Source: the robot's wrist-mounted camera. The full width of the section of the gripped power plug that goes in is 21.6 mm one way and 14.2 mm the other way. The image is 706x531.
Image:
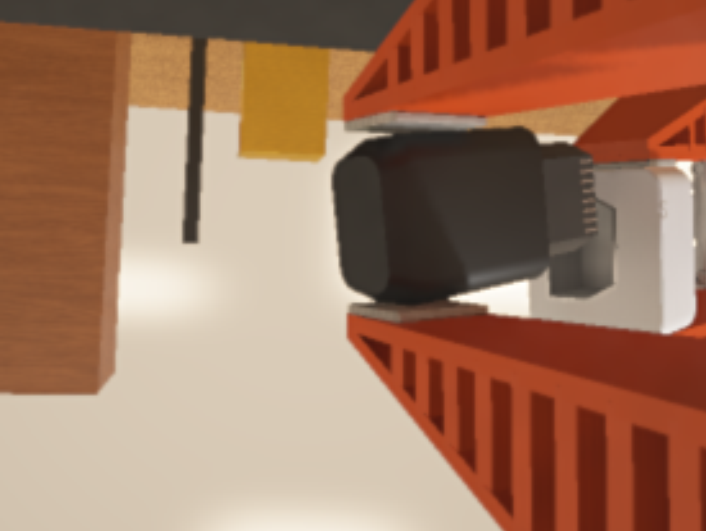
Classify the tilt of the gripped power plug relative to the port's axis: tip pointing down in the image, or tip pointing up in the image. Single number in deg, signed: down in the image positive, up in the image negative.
-1

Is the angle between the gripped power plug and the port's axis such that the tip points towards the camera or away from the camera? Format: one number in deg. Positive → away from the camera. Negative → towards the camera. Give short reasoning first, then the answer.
Tip at (565, 196)
50 mm back along its center line: (364, 224)
If it were straight, that would be at (404, 210)
The difference has a component of 45.6 px away from the camera
At about 4.86 px/mm, that's 45.6 / 4.86 = 9.4 mm
Its tail end leans asin(9.4 / 50) = 11° that way, so its tip points towards the camera
Answer: -11

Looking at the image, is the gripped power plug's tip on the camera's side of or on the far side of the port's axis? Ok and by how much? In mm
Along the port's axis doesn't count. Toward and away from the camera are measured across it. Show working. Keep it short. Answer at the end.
Tip at (565, 196), port at (579, 247)
Gap along the axis ≈ 13.0 mm
Pushed straight in, it lands at (595, 193)
Its miss has a component of 24.0 px towards the camera
Scale that way ≈ 4.5 px/mm
Offset = 24.0 / 4.5 = 5.3 mm
Answer: 5.3 mm to the camera's side

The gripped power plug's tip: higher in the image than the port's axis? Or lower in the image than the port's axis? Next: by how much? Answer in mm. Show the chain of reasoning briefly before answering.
Tip at (565, 196), port at (579, 247)
Gap along the axis ≈ 13.0 mm
Pushed straight in, it lands at (595, 193)
Its miss has a component of 50.8 px up in the image
Scale that way ≈ 4.74 px/mm
Offset = 50.8 / 4.74 = 10.7 mm
Answer: 10.7 mm higher

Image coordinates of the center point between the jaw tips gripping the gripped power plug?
(389, 217)

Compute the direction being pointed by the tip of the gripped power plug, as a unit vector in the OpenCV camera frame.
[0.83, -0.12, 0.55]

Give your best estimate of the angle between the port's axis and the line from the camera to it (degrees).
27
